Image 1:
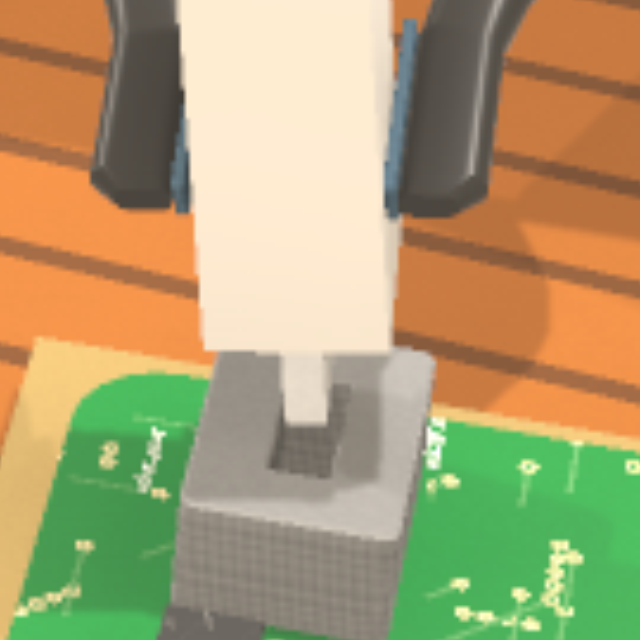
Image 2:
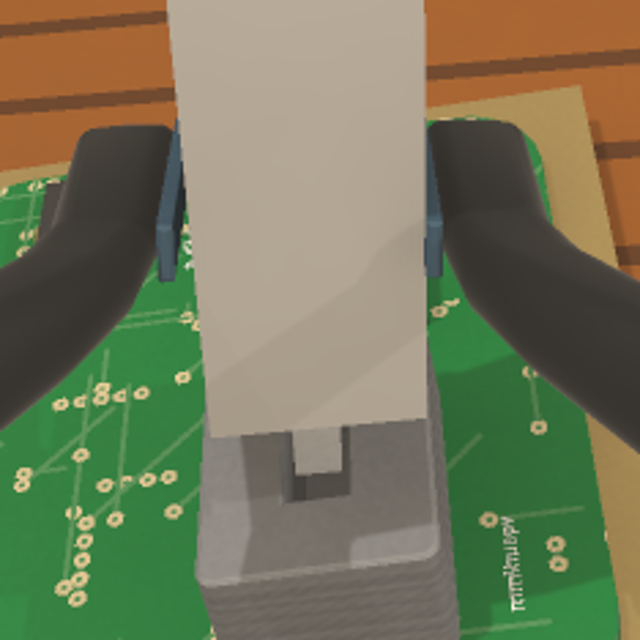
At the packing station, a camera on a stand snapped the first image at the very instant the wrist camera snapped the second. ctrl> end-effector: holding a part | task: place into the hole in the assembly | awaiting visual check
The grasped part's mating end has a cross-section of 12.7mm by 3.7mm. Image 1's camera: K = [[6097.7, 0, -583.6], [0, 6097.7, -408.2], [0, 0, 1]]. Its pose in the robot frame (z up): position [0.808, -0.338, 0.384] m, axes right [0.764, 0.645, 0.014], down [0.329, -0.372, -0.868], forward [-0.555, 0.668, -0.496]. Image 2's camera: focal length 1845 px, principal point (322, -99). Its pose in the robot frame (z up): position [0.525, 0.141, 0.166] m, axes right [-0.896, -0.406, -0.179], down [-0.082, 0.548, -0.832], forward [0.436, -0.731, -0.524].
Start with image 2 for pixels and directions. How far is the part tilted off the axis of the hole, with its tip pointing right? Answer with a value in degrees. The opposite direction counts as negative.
-8

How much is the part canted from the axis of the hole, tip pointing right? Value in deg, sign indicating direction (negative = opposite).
-8

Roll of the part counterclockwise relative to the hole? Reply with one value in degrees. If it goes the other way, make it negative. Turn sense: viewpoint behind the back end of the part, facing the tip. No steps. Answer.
+4

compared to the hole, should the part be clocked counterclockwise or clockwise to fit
clockwise

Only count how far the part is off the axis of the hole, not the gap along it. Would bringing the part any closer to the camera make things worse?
Yes

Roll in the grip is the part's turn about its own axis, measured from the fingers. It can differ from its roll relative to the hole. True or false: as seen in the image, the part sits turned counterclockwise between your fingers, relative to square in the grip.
True

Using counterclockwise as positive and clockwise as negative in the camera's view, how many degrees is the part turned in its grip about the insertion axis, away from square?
+4°

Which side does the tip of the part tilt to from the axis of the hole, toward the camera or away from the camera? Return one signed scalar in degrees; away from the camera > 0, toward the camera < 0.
+3
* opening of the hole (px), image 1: (310, 425)
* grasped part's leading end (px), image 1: (311, 384)
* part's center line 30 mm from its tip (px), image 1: (292, 101)
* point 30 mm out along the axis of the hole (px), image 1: (339, 150)
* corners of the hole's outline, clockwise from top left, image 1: (291, 373), (351, 383), (329, 478), (268, 467)
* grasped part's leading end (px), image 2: (312, 414)
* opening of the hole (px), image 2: (314, 428)
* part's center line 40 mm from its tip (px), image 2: (290, 28)
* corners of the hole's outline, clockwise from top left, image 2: (283, 369), (344, 360), (348, 492), (282, 501)
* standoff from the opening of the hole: 3.3 mm
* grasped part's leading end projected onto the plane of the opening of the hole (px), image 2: (319, 442)
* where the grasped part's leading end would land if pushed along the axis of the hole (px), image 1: (307, 414)

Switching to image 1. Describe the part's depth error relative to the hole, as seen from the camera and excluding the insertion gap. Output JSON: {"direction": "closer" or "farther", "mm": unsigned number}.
{"direction": "farther", "mm": 1.6}

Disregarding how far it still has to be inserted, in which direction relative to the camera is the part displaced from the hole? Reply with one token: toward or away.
away
